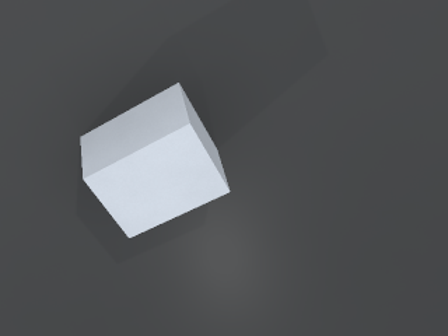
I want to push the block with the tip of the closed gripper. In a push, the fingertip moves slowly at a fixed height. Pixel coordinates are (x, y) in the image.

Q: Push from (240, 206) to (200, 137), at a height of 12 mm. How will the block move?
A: It slides, and turns counterclockwise by about 40° (seen from above).
